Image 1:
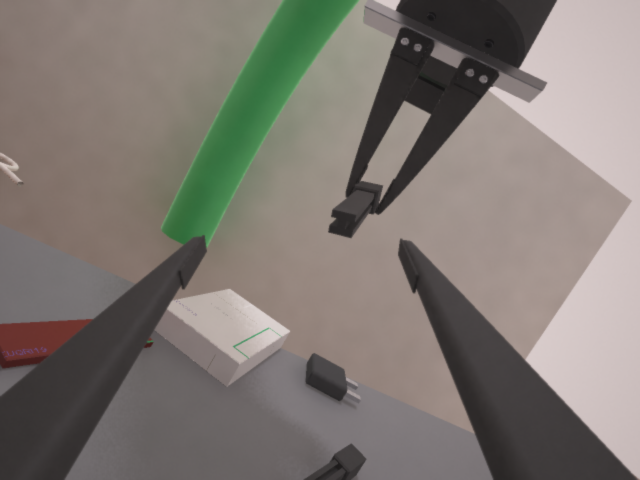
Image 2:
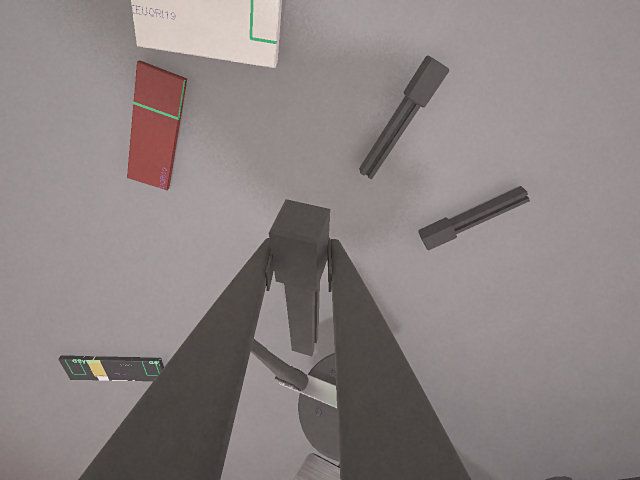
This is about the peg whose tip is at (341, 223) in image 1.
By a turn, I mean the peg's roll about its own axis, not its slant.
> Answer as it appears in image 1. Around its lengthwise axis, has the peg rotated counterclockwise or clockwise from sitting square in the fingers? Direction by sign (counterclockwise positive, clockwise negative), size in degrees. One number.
16

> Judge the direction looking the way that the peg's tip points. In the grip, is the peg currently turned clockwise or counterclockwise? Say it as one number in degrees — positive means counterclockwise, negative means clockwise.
-16

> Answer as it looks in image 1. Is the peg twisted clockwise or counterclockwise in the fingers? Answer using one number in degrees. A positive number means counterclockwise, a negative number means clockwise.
16

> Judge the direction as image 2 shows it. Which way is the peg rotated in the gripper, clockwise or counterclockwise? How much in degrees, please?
clockwise, 16°
